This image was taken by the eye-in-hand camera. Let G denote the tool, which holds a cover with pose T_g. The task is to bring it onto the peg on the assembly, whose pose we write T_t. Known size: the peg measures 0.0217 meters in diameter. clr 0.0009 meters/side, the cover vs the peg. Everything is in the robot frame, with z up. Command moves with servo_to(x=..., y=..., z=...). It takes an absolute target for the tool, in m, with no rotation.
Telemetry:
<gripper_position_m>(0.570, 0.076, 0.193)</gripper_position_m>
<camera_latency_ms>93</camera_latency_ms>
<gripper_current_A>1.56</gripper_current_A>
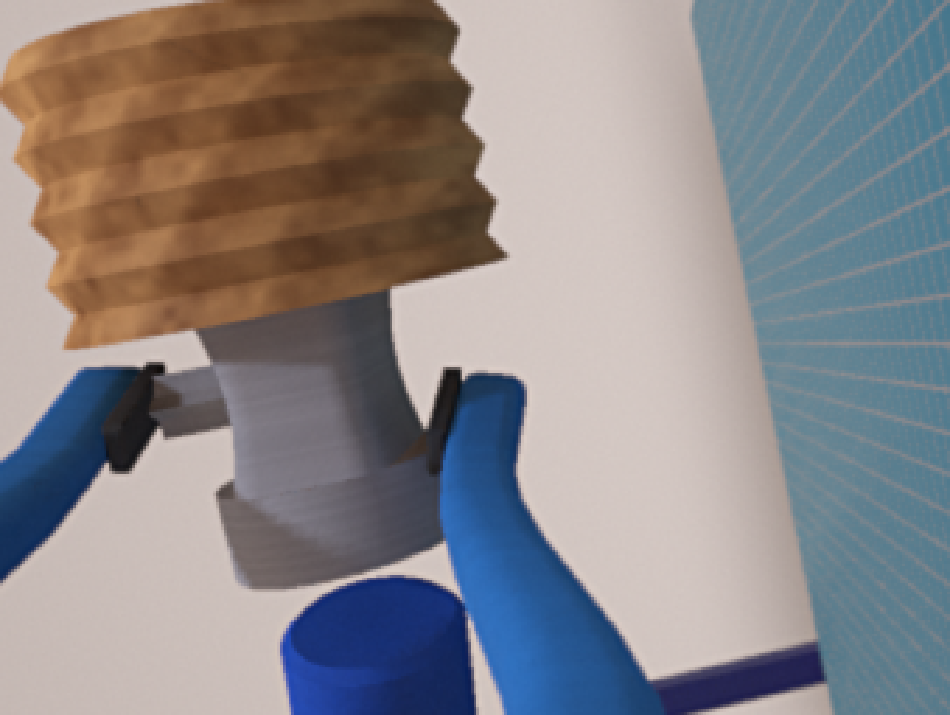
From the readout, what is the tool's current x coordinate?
0.570
